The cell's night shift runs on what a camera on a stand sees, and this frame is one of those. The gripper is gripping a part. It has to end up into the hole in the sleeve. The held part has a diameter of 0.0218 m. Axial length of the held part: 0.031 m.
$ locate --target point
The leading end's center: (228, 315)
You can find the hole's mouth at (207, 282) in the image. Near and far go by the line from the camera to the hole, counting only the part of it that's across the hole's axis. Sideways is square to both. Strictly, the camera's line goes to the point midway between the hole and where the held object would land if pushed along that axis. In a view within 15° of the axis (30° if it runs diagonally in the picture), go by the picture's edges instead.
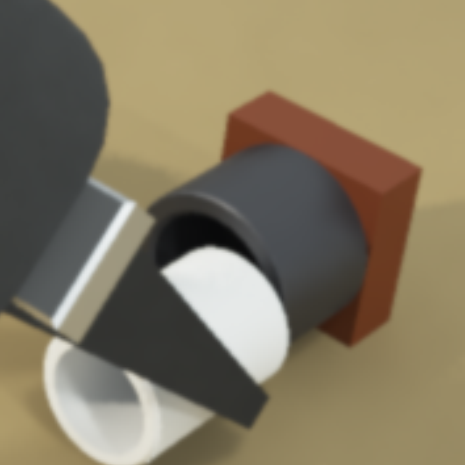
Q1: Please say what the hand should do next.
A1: Shift the part 5.9 mm toward the top of the picture and 1.3 mm away from the viewer. Then push it straight in.
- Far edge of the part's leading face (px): (188, 340)
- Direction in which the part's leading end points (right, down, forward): [0.69, -0.30, 0.65]
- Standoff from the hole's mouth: 1.2 mm
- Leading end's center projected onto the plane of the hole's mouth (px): (233, 311)
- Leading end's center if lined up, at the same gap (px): (202, 285)
